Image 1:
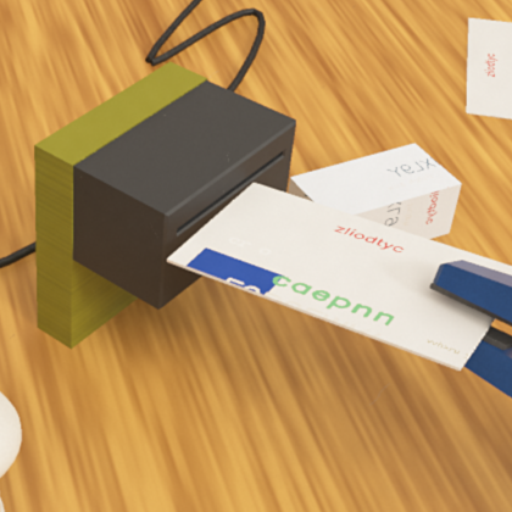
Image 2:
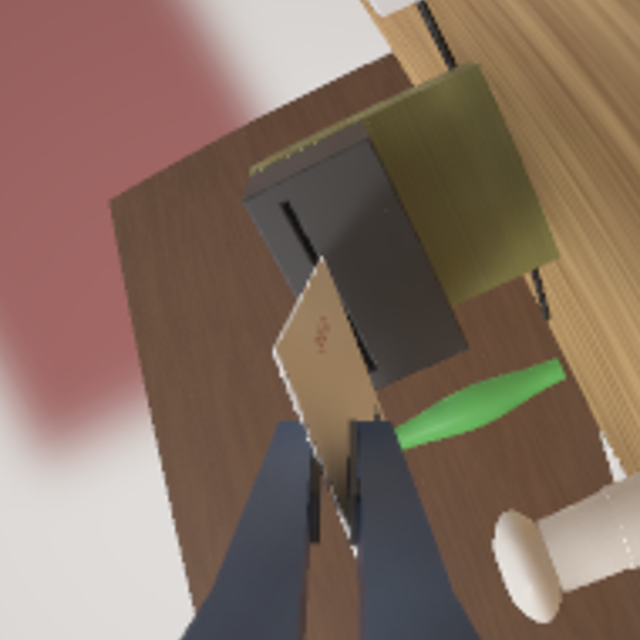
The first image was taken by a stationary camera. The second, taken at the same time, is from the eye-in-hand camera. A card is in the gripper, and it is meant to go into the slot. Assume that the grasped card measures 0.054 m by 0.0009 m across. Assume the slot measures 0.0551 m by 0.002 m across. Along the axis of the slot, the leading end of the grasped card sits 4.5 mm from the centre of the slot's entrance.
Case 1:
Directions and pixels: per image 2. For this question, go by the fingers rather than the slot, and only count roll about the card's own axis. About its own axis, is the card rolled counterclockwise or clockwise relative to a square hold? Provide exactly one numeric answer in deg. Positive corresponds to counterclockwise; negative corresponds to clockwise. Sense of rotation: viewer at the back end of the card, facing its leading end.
21
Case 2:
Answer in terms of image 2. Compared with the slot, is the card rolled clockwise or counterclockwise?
Clockwise
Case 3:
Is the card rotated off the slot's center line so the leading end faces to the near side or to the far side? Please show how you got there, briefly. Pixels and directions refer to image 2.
If it were straight, the card would be seen about 23° from end-on
It's seen about 17° from end-on
Its back end leans 23 - 17 = 6° to the near side, so its leading end points to the far side
Answer: Far side
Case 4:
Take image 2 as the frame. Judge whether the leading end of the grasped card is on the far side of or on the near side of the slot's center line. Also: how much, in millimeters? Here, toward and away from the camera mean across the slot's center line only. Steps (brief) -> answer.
Image 2: leading end at [356, 347], slot at [331, 289]
Image 1: leading end at [211, 220], slot at [233, 191]
Let g be the gap along the axis, d the offset away from image 2's camera, and s the offset to the right in image 2
s ≈ 5.1 mm
In image 2 it looks 16.5 mm out along the axis: 0.32 g + 0.95 d - 0.03 s = 16.5
In image 1 it looks -1.7 mm out along the axis: 0.9 g - 0.41 d + 0.16 s = -1.7
Solving: g = 4.5 mm, d = 16.0 mm
Answer: Far side, 16.0 mm
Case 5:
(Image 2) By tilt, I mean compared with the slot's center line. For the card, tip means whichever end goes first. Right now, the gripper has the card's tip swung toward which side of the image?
Right
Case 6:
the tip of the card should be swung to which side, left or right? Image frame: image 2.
left
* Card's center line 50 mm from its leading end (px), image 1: [368, 274]
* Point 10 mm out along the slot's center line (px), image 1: [259, 204]
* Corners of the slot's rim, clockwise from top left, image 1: [179, 228], [283, 151], [283, 156], [178, 233]
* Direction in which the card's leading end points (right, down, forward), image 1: [-0.81, -0.32, 0.49]
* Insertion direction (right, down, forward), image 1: [-0.72, -0.43, 0.55]
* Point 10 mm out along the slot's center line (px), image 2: [332, 302]
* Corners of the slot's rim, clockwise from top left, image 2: [281, 205], [288, 202], [376, 368], [370, 371]
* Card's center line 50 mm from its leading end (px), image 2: [344, 413]
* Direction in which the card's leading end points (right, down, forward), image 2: [0.16, -0.39, 0.91]
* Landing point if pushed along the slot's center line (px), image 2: [355, 341]
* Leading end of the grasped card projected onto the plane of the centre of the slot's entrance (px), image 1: [200, 213]
